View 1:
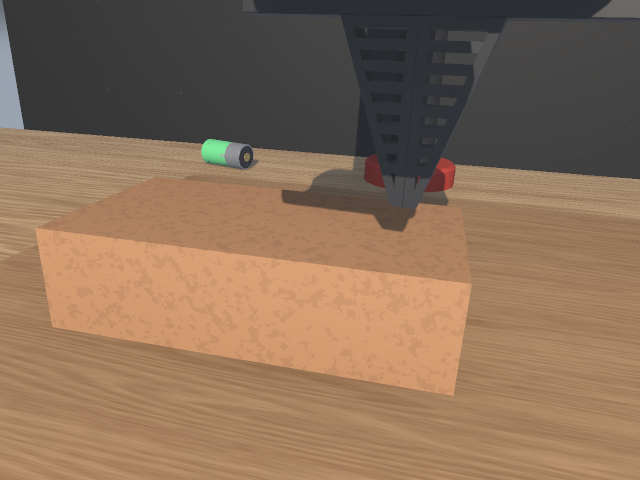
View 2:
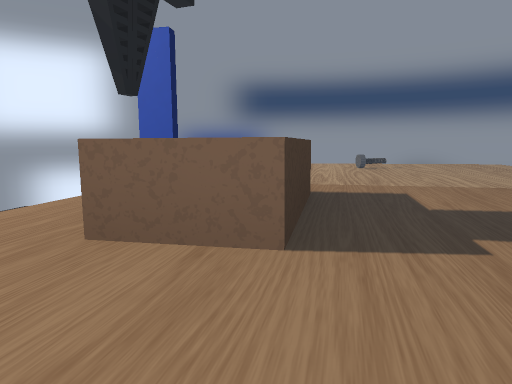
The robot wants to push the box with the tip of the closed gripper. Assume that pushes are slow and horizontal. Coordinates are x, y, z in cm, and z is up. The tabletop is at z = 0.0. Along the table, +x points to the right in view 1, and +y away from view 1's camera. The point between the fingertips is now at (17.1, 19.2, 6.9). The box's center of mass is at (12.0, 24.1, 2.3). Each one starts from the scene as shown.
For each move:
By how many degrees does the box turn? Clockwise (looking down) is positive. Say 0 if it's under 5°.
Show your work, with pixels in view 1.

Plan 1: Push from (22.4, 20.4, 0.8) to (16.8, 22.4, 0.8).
Center of mass: (272, 262)
Path: (510, 339) to (372, 311)
The line of the push goes through the center of mass.
That leaves almost no lever to turn it.
Answer: 0

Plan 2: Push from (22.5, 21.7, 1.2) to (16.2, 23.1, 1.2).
Center of mass: (272, 262)
Path: (503, 316) to (358, 296)
The line of the push goes through the center of mass.
That leaves almost no lever to turn it.
Answer: 0

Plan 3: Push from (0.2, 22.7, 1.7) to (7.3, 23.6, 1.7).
Center of mass: (272, 262)
Path: (8, 278) to (172, 275)
The line of the push goes through the center of mass.
That leaves almost no lever to turn it.
Answer: 0
